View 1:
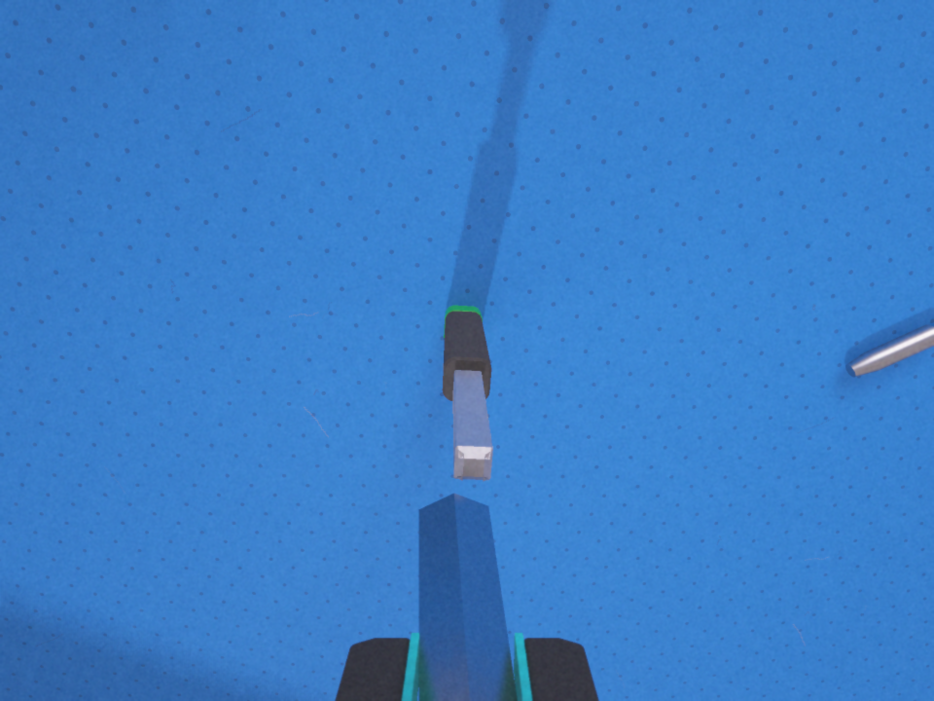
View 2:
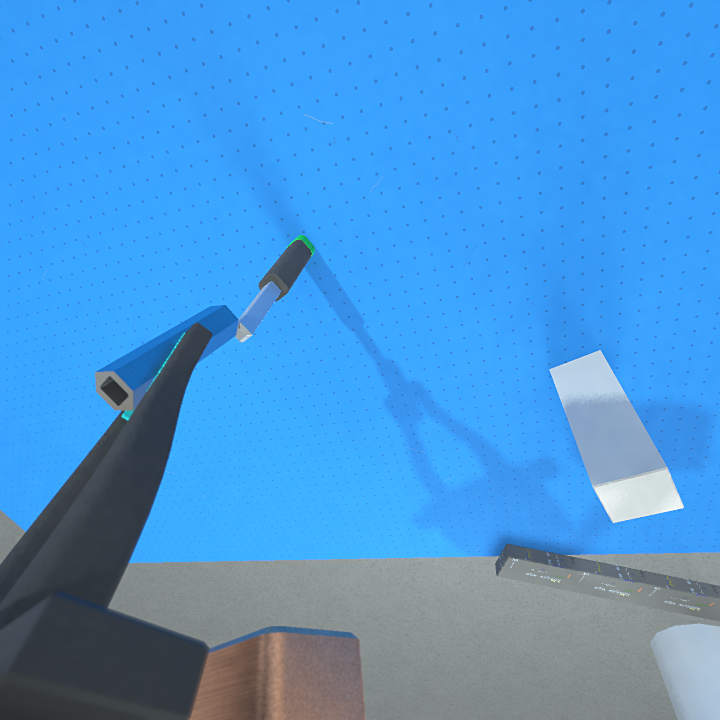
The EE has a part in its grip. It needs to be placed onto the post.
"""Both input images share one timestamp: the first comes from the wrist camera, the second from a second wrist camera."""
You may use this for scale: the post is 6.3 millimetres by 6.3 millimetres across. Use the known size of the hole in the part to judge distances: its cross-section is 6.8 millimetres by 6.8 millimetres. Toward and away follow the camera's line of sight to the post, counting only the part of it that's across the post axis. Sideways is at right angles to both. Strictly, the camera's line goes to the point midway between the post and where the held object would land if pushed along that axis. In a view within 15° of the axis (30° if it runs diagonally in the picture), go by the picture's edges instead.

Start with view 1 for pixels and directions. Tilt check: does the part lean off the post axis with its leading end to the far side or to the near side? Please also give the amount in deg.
12° to the near side
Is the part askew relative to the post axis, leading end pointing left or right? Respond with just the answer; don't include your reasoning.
left
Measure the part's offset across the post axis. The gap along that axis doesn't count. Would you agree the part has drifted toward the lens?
No
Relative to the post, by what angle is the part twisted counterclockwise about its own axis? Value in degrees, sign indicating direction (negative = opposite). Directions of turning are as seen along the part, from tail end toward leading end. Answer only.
3
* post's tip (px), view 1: (473, 467)
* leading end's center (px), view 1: (453, 520)
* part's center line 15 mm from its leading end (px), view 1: (459, 602)
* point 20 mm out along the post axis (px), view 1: (479, 546)
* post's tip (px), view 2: (239, 335)
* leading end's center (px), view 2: (223, 320)
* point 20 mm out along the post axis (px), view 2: (216, 367)
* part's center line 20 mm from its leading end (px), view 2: (185, 345)
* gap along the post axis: 4 mm
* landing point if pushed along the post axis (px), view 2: (227, 315)
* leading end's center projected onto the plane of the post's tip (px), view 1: (453, 507)
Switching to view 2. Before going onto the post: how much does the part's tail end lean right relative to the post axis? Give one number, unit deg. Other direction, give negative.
-12
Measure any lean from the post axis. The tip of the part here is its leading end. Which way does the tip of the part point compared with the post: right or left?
Right
